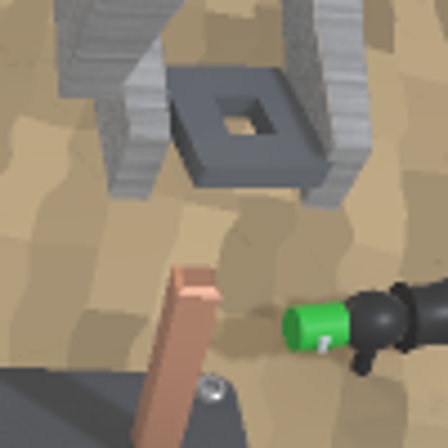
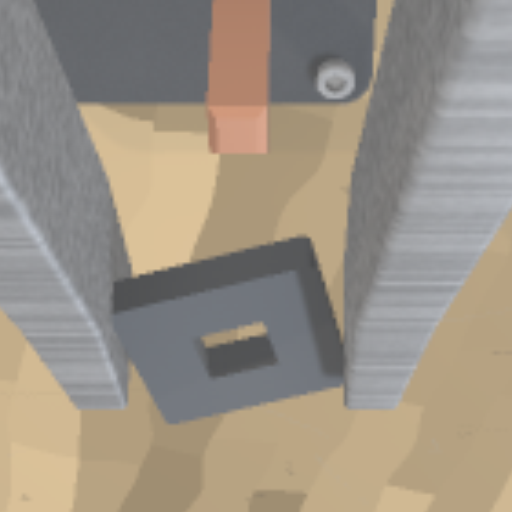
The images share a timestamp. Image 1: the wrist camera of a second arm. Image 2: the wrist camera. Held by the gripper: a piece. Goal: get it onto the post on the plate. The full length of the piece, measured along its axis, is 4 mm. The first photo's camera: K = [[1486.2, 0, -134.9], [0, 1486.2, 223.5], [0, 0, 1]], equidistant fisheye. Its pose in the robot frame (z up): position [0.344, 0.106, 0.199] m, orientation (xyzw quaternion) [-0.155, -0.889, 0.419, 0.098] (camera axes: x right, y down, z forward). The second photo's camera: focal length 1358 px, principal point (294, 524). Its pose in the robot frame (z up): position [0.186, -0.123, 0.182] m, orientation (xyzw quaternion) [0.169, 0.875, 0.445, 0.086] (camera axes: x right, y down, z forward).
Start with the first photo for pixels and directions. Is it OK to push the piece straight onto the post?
No. Swing the piece's tail end 9 degrees to the left and 4 degrees further from the camera, pivoting on its leading end. Twist it 12 degrees clockwise, as seen from its tail end. Shift the piece 1 mm to the left and 2 mm further from the camera. Then slide it straight on.

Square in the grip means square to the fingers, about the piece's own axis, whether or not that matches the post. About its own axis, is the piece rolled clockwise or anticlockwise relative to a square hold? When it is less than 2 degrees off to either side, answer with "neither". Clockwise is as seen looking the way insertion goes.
anticlockwise

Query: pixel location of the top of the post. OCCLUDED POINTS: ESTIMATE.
(197, 276)

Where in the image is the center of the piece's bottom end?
(234, 136)

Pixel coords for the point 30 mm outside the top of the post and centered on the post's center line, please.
(235, 117)

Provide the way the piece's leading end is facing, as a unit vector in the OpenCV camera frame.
[-0.17, 0.68, 0.71]

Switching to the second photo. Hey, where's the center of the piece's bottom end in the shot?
(231, 319)

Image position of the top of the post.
(237, 136)

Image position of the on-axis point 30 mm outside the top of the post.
(230, 322)

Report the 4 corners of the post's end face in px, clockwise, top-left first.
(216, 119), (257, 119), (258, 152), (218, 152)

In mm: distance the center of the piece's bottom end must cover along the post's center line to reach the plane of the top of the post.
28 mm

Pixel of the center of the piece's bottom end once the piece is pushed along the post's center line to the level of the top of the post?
(238, 147)

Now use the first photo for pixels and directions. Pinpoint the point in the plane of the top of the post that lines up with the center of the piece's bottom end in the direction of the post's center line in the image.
(199, 283)

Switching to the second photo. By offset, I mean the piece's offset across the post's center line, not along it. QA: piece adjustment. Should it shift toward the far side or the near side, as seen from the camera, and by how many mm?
Near side, 2 mm

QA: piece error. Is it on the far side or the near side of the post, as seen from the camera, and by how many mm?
Far side, 2 mm
